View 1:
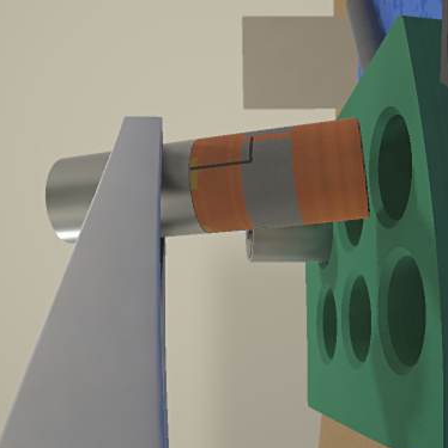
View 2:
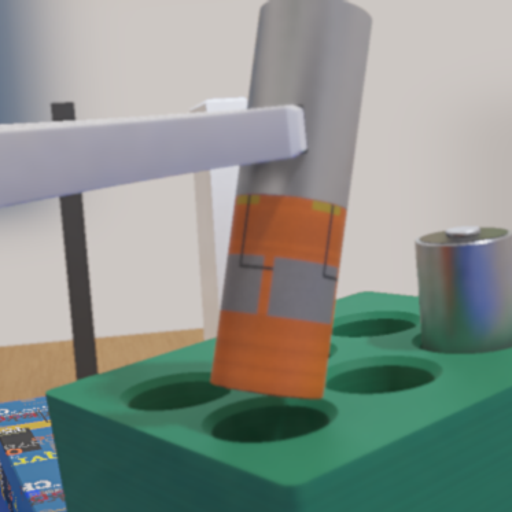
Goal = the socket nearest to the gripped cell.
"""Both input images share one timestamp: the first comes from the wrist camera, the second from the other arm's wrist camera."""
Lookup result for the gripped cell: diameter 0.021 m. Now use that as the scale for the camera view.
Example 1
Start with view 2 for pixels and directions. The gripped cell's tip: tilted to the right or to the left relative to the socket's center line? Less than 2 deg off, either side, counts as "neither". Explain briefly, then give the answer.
Tip at (266, 390)
50 mm back along its center line: (301, 123)
If it were straight, that would be at (233, 115)
The difference has a component of 69.7 px to the right
At about 5.62 px/mm, that's 69.7 / 5.62 = 12.4 mm
Its tail end leans asin(12.4 / 50) = 14° that way, so its tip points to the left
Final answer: left

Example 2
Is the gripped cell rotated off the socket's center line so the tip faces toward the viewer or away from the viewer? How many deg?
14 deg toward
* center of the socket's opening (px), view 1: (388, 167)
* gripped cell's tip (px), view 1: (365, 167)
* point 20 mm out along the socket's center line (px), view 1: (295, 166)
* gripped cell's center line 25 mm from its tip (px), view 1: (248, 180)
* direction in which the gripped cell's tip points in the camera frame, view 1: [0.95, -0.12, -0.28]
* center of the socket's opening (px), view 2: (269, 417)
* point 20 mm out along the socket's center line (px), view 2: (256, 313)
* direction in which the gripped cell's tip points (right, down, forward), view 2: [-0.13, 0.99, 0.01]
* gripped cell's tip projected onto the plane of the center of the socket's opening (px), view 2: (269, 417)
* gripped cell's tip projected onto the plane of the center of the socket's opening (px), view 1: (388, 167)

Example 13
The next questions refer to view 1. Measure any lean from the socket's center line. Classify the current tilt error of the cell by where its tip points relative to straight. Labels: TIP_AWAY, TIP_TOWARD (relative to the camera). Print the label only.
TIP_TOWARD

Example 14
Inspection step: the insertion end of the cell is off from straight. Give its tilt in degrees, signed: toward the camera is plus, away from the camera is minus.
18°
